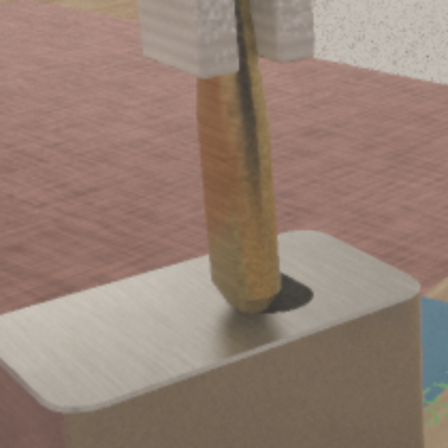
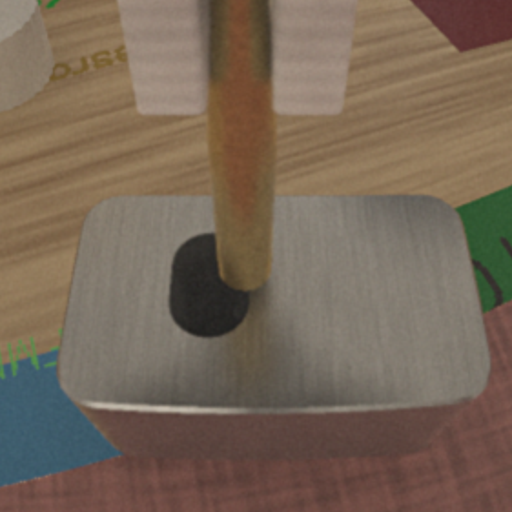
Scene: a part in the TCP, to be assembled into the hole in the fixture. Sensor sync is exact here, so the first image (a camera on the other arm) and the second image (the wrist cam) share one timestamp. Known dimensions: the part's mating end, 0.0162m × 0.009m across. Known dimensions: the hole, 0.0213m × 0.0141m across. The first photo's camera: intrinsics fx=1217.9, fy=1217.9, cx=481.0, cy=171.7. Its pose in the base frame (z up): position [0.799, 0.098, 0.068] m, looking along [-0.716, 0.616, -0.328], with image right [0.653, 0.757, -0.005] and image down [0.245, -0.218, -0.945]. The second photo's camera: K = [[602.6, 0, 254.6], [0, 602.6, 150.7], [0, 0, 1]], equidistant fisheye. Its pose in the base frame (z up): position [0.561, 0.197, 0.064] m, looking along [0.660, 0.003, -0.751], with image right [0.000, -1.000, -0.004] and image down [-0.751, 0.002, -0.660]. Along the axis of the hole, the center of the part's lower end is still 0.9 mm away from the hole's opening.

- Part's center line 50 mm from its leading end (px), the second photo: [240, 35]
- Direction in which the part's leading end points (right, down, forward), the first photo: [0.01, 0.94, 0.33]
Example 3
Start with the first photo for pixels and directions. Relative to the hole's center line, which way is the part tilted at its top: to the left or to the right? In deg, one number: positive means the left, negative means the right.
0
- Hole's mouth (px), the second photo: [209, 282]
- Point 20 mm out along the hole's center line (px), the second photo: [200, 218]
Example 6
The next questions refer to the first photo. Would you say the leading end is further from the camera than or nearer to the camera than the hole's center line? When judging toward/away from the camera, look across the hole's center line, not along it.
Nearer
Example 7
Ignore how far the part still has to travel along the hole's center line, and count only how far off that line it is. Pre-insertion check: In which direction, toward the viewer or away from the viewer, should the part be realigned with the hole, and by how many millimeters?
Away from the viewer, 7 mm
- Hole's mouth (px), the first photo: [265, 290]
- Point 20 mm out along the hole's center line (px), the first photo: [259, 192]
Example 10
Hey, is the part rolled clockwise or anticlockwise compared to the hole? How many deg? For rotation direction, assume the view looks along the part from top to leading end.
0°
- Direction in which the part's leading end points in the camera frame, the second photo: [0.00, 0.66, 0.75]
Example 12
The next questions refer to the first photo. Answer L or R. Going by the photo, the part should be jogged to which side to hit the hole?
R
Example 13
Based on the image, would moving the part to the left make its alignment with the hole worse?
Yes
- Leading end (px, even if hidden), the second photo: [245, 260]
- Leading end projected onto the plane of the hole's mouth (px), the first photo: [247, 307]
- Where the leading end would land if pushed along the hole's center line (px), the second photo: [245, 263]
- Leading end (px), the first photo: [247, 303]
